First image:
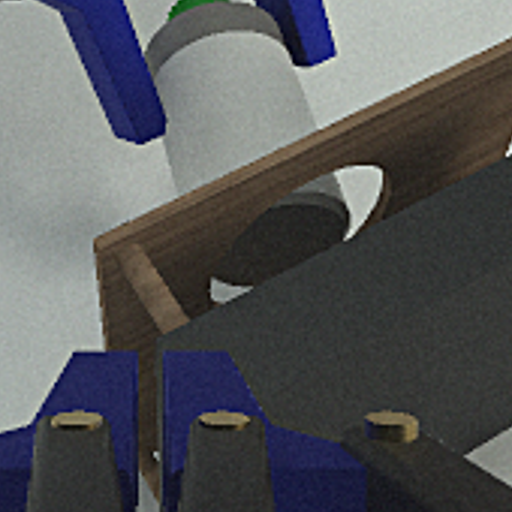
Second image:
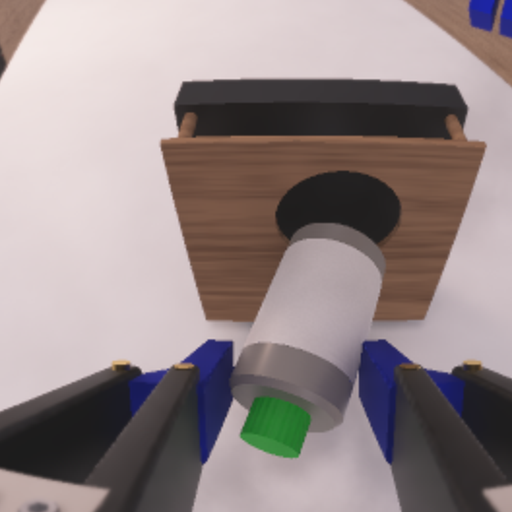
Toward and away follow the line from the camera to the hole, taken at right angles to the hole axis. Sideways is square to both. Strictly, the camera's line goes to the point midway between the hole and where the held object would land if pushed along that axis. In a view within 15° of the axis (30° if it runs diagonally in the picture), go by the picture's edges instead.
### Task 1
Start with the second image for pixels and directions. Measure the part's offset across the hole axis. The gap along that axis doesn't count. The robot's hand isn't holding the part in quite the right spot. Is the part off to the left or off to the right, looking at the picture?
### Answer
It's off to the left.

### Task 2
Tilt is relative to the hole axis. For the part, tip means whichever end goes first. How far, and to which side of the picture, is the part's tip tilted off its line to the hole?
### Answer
18° to the right

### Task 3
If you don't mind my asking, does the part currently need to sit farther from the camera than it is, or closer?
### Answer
closer

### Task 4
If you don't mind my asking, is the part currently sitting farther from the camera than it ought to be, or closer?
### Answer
farther

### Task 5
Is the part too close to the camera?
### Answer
No.
